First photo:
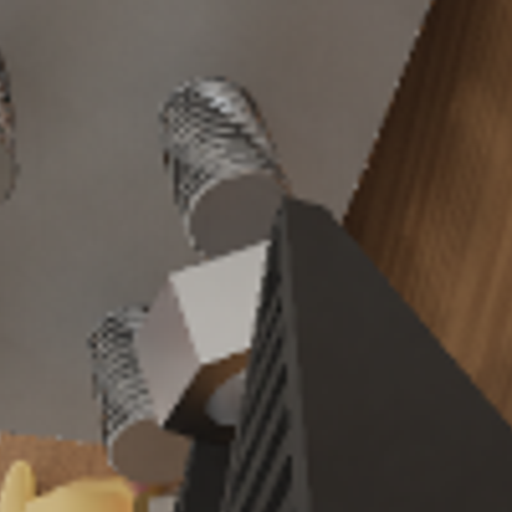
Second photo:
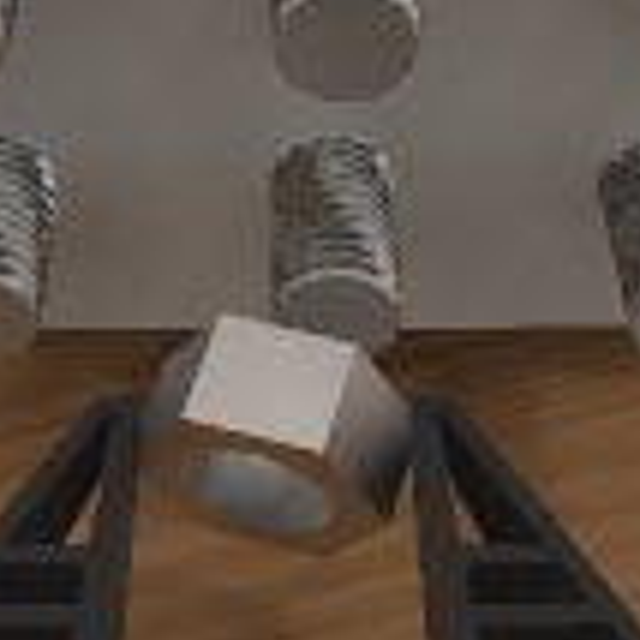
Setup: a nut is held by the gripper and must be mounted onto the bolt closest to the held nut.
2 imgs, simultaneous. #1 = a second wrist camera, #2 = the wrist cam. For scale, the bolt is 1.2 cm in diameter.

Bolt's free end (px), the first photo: [241, 219]
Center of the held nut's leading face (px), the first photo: [238, 303]
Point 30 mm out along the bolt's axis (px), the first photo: [309, 415]
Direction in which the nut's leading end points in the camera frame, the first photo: [-0.31, -0.78, 0.55]
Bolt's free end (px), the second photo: [337, 321]
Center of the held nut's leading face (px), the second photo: [292, 388]
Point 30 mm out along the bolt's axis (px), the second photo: [347, 596]
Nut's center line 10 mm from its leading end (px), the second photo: [257, 490]
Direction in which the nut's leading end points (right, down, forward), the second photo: [0.29, -0.79, 0.54]
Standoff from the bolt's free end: 9 mm
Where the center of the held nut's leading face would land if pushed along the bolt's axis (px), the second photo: [291, 313]
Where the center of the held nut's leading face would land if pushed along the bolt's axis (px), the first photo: [222, 250]

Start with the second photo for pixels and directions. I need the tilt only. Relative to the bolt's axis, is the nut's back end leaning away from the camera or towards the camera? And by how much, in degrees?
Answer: 13° away

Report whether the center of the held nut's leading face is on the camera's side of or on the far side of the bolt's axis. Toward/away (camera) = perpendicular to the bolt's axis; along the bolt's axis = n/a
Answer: Camera's side

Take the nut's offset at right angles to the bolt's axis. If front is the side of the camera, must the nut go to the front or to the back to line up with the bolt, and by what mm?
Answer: To the back, 1 mm.

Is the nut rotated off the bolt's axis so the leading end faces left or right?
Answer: Right

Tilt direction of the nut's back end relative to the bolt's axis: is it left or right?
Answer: Left

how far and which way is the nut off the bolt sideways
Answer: 4 mm left

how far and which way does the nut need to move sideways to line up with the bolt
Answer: 4 mm right
